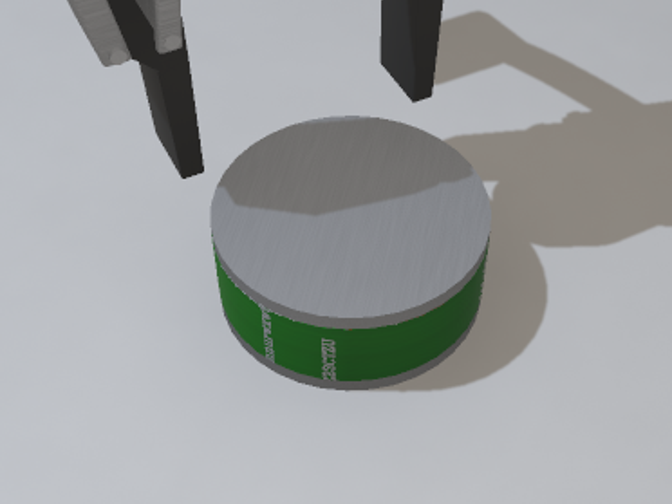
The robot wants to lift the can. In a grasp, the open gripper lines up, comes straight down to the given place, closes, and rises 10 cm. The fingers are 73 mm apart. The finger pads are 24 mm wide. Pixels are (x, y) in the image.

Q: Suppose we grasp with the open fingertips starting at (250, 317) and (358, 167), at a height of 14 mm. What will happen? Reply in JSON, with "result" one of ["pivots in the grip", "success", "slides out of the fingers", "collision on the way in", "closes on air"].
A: {"result": "collision on the way in"}
